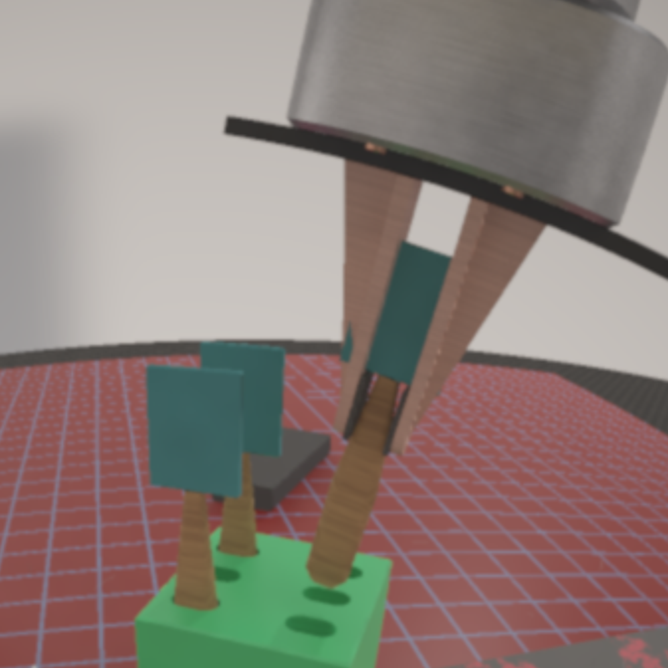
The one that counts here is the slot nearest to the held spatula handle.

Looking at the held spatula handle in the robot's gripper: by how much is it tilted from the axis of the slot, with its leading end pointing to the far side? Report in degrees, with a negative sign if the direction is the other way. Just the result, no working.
6
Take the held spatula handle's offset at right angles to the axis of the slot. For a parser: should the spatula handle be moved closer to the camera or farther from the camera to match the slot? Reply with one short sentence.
It should be moved farther from the camera.
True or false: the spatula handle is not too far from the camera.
True
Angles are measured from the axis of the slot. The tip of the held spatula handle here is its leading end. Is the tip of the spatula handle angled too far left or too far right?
Too far left
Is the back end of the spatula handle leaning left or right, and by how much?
Right, 10°
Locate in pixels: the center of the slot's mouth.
[326, 595]
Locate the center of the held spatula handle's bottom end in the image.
[323, 581]
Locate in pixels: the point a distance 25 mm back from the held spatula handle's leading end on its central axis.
[343, 520]
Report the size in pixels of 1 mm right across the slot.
2.9
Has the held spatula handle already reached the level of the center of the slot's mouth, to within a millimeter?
No
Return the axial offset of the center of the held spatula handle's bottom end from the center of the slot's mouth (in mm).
8
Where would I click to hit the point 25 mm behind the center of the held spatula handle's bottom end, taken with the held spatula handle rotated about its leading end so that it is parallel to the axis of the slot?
[329, 514]
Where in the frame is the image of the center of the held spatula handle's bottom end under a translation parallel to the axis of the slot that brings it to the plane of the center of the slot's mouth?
[321, 601]
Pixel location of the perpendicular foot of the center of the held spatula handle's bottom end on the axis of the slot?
[328, 576]
